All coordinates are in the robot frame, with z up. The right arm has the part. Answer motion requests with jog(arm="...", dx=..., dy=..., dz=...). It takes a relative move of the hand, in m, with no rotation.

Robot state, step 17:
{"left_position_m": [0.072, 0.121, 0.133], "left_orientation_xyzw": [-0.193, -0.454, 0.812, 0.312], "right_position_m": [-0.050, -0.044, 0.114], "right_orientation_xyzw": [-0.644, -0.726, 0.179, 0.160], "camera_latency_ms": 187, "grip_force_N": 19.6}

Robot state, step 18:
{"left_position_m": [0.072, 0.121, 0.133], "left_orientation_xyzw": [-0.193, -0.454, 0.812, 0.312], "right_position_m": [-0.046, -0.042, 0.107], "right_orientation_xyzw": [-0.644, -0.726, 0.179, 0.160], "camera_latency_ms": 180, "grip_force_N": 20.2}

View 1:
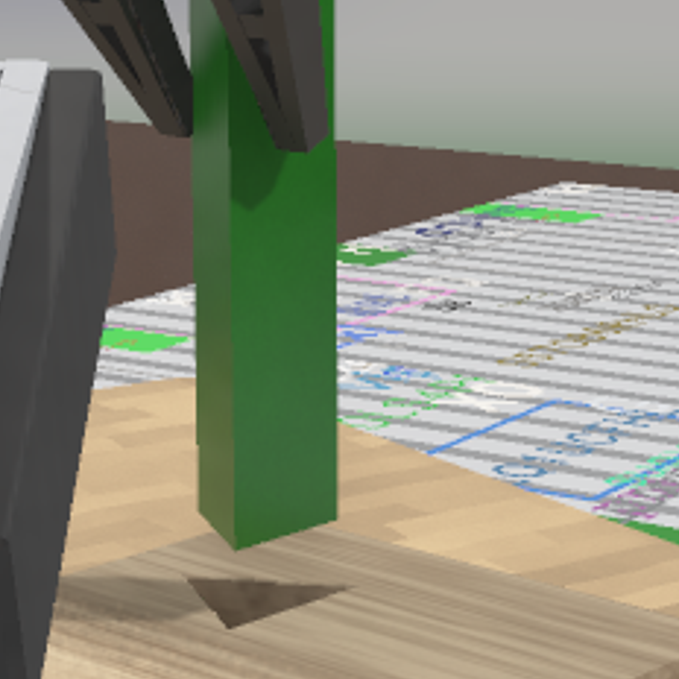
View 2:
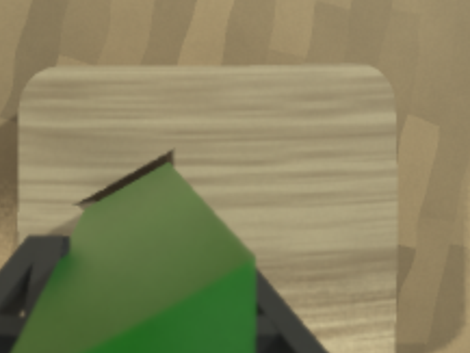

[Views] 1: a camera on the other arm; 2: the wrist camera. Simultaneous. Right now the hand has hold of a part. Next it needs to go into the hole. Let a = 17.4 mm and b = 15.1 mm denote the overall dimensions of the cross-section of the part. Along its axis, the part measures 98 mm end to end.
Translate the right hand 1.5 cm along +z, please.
jog(arm="right", dx=0.000, dy=0.000, dz=0.015)

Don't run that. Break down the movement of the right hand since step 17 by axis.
[0.004, 0.002, -0.007]

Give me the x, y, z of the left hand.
[0.072, 0.121, 0.133]

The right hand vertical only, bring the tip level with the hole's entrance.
jog(arm="right", dx=0.000, dy=0.000, dz=-0.008)
